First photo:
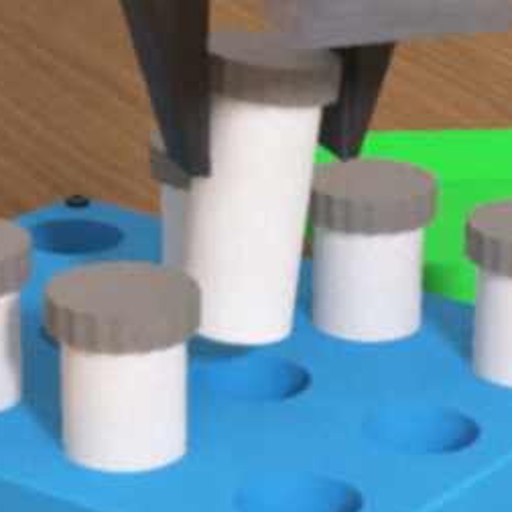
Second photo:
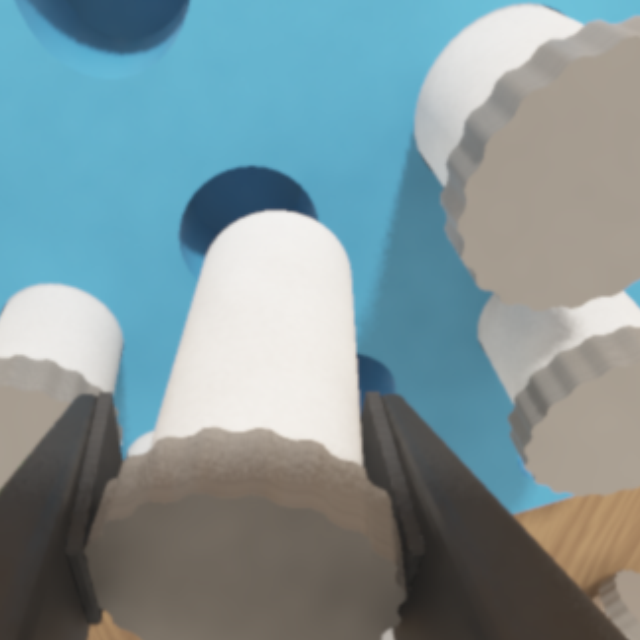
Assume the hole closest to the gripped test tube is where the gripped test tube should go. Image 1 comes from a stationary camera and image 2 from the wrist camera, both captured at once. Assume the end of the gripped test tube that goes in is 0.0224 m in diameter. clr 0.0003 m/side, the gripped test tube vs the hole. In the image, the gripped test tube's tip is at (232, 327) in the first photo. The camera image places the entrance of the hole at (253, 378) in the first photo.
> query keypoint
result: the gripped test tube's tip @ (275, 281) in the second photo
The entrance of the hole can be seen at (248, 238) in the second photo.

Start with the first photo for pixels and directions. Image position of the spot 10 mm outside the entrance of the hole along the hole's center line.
(253, 331)
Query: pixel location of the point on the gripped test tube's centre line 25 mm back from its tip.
(248, 205)
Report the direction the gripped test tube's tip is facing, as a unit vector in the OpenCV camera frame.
[-0.17, 0.91, 0.37]
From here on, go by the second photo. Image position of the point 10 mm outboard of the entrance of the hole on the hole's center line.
(251, 268)
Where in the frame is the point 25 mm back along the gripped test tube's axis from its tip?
(264, 382)
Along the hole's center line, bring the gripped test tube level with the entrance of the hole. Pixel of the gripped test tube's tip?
(271, 247)
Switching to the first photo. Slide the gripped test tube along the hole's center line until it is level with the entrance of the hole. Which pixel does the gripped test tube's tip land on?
(232, 378)
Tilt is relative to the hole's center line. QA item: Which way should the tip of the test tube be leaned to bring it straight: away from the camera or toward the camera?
The tip should be leaned 3° away from the camera.
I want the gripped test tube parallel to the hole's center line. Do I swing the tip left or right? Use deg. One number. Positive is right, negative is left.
7
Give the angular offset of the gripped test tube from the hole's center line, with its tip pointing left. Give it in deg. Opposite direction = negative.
7
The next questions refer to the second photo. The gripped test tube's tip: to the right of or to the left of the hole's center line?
Right
